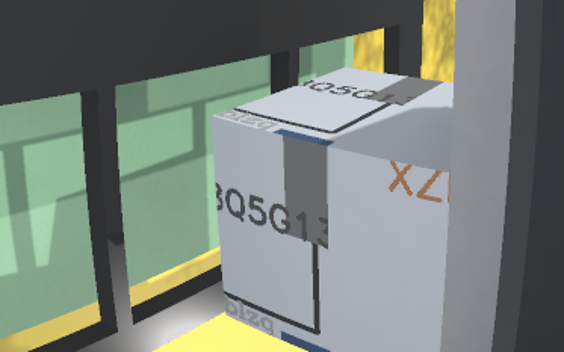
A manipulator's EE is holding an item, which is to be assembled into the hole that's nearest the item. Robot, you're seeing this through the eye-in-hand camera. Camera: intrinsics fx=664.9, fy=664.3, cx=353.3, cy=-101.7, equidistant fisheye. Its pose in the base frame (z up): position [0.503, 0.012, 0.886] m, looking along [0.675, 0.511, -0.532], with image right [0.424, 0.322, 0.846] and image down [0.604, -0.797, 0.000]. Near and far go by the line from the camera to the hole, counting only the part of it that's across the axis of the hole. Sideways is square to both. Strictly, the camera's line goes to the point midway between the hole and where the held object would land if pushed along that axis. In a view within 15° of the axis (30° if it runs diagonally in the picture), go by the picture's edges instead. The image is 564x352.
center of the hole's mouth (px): [215, 181]
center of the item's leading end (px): [288, 186]
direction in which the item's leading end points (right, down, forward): [-0.85, 0.00, 0.53]
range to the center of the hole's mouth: 13.2 cm
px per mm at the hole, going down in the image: 5.1
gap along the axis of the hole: 12.3 mm
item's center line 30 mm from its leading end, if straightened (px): [433, 224]
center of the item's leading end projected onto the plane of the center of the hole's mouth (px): [240, 170]
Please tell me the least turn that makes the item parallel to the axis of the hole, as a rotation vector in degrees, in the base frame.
[0, 0, 0]
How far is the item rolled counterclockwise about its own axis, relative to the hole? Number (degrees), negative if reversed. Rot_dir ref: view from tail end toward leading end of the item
2.7
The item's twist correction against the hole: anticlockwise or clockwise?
The twist correction is clockwise.
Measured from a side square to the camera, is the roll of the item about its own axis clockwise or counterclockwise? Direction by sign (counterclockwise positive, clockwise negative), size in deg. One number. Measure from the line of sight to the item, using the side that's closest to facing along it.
30.4
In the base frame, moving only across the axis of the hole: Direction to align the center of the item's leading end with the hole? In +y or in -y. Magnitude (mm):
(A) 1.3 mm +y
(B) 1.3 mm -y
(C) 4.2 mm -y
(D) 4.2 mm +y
C
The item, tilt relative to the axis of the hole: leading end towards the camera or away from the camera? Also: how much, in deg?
0.0 degrees
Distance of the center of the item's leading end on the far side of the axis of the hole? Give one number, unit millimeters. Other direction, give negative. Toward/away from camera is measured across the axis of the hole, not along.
6.2
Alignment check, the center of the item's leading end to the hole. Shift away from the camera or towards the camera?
towards
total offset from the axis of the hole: 7.2 mm
